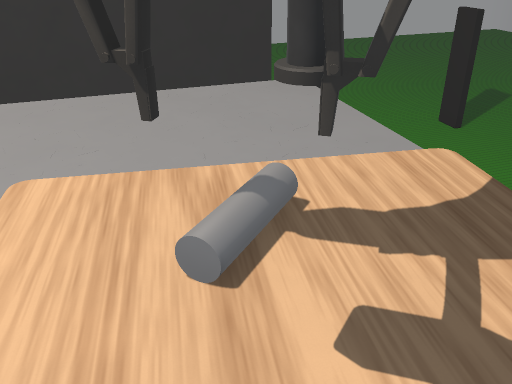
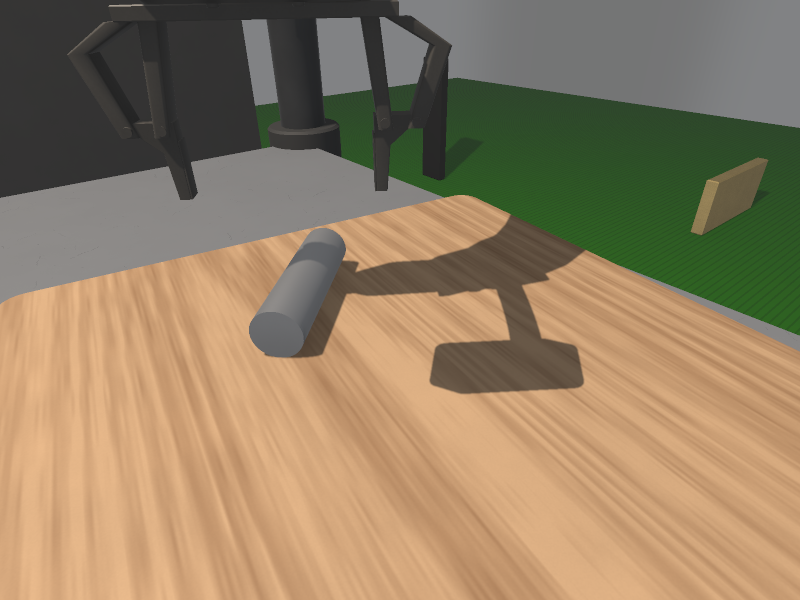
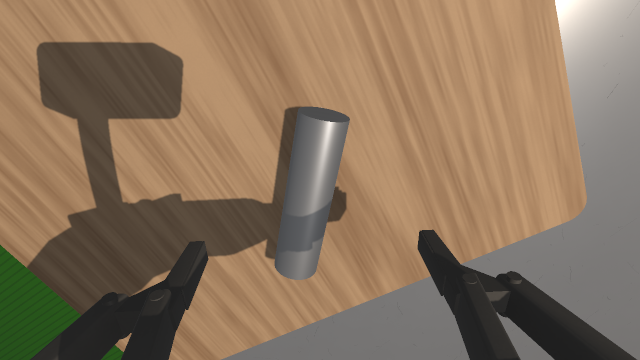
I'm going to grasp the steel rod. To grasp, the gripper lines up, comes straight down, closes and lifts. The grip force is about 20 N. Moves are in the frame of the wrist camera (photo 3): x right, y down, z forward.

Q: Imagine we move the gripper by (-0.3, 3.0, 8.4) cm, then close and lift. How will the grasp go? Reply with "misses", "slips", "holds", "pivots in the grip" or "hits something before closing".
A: slips

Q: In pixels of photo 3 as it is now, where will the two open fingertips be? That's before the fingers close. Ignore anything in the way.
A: (243, 268) and (376, 262)

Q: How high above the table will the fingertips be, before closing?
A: 1.1 cm
